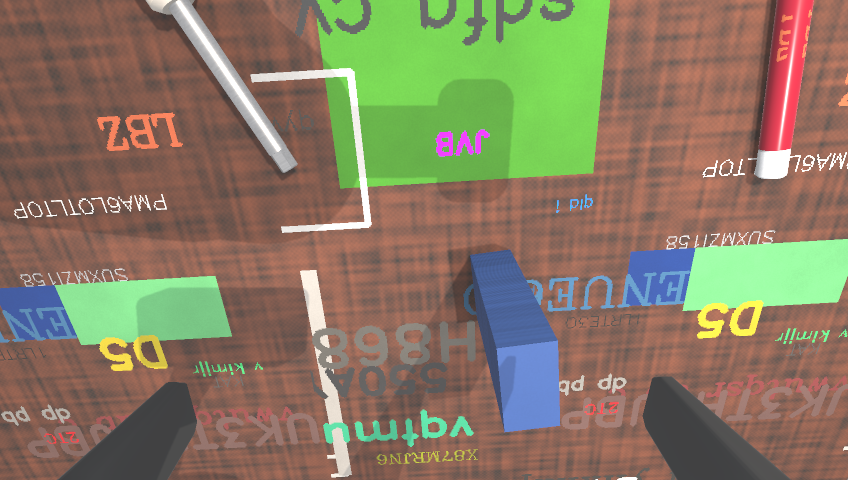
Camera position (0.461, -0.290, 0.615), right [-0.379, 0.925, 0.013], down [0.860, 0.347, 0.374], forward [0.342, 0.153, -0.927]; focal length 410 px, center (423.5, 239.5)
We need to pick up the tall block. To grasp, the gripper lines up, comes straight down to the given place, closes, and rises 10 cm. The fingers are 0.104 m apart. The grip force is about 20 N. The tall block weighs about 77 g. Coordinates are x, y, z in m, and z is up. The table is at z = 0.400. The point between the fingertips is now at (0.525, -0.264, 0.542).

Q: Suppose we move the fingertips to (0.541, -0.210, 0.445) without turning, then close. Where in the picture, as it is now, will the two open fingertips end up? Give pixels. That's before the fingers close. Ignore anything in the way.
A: (403, 310) and (618, 308)

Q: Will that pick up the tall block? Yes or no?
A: Yes

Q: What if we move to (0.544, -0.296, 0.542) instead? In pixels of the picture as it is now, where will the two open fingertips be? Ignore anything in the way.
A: (38, 423) and (487, 417)

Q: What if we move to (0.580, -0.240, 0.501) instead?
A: (285, 446) and (561, 442)

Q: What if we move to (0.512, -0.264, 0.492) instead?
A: (276, 262) and (592, 259)
